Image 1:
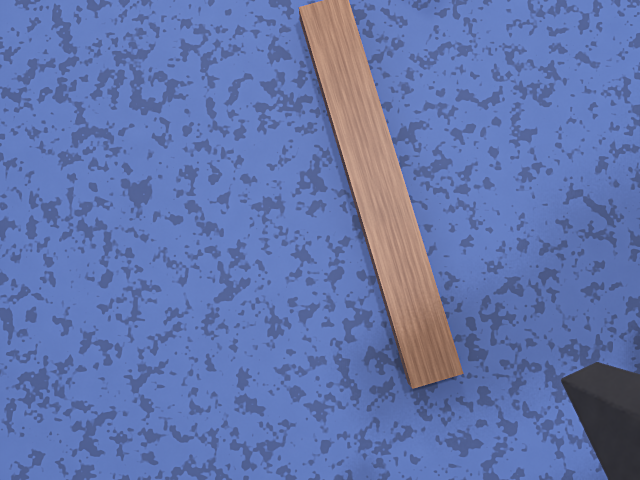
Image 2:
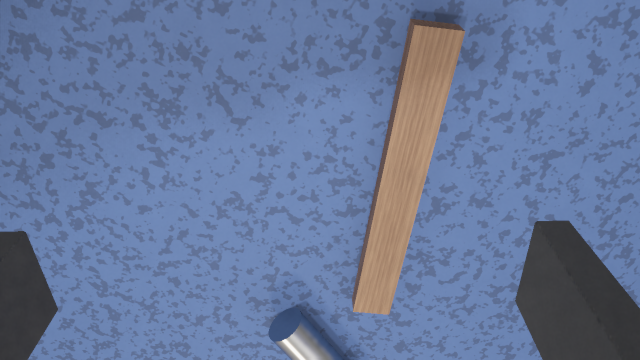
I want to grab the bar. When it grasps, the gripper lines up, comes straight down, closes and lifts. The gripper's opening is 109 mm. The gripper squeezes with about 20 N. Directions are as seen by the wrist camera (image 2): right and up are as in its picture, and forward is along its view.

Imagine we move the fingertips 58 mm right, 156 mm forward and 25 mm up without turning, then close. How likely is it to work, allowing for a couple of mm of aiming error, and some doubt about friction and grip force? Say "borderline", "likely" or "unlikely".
likely

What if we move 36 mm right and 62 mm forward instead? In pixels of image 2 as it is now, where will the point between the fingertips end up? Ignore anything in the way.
[399, 236]

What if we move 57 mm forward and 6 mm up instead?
[295, 219]

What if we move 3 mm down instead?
[282, 283]

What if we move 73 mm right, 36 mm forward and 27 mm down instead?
[537, 338]

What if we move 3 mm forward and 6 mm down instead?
[283, 291]
